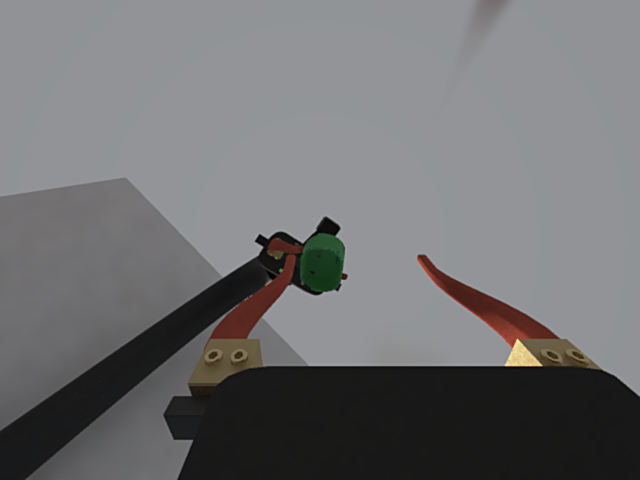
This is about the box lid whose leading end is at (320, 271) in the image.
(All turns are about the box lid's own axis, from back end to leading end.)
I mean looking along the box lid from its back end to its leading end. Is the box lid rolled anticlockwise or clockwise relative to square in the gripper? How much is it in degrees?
30° clockwise

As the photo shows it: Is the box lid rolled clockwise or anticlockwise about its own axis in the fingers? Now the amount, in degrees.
30° anticlockwise

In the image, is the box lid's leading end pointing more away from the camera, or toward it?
toward

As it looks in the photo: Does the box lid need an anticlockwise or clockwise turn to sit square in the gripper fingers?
clockwise
